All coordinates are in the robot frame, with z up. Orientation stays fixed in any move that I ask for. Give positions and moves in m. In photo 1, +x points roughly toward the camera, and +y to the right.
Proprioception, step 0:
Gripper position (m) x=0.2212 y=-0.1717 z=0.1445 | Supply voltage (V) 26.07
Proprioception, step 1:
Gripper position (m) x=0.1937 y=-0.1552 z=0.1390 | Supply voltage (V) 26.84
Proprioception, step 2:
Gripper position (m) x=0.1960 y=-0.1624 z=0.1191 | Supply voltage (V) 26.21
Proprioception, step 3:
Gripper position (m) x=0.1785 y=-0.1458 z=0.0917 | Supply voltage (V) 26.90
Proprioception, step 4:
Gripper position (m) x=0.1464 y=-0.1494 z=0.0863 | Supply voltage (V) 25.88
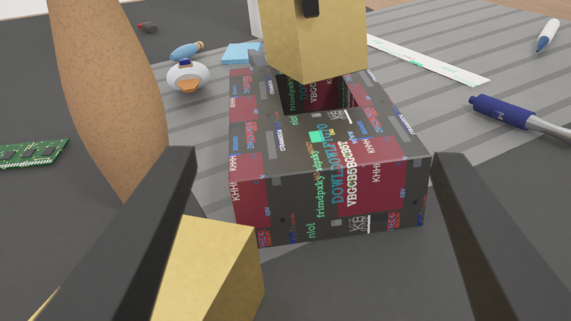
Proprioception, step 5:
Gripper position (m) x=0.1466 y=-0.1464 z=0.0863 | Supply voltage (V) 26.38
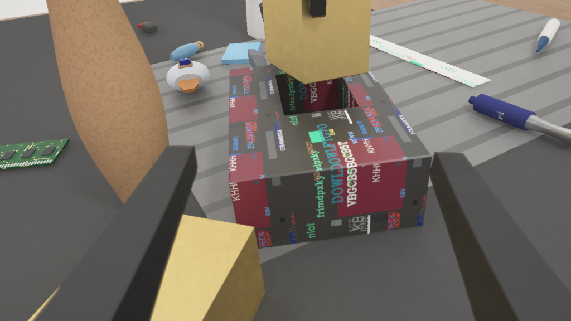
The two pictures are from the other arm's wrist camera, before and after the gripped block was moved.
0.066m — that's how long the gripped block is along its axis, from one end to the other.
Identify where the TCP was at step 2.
x=0.1960 y=-0.1624 z=0.1191
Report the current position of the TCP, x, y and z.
x=0.1466 y=-0.1464 z=0.0863
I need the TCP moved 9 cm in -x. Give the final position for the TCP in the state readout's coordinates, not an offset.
x=0.0566 y=-0.1464 z=0.0863
